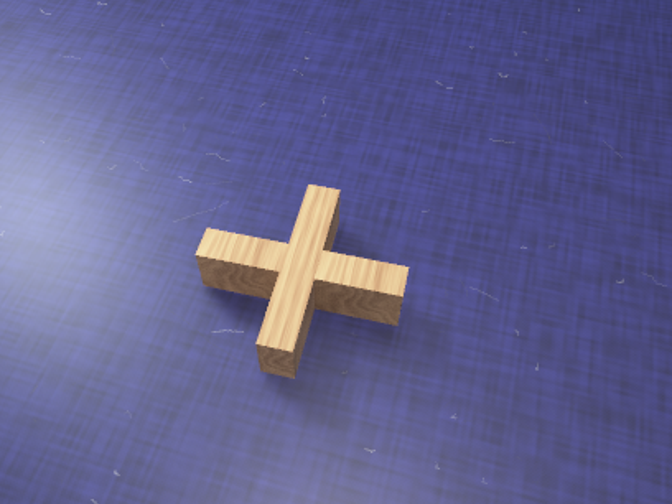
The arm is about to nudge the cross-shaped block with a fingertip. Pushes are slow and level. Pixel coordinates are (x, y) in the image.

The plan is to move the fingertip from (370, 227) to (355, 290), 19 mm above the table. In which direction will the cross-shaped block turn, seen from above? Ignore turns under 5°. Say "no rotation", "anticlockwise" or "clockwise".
clockwise

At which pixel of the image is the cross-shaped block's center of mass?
(301, 276)

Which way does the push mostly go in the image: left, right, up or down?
down
